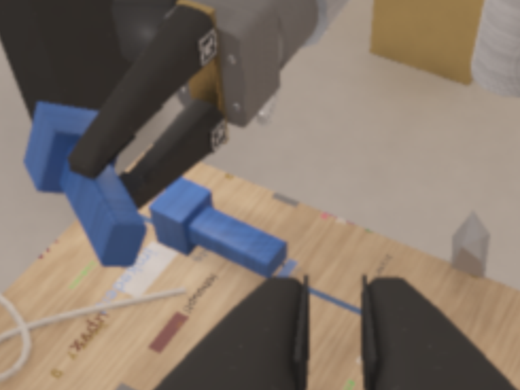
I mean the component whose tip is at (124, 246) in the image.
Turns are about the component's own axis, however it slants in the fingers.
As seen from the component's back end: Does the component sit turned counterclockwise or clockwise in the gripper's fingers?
Counterclockwise

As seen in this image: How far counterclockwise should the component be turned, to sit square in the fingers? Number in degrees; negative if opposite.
29

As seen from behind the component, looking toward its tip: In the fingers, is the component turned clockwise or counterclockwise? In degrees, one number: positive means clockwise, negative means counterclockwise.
-29

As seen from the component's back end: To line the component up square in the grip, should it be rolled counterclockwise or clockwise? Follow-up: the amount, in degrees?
Clockwise, 29 degrees
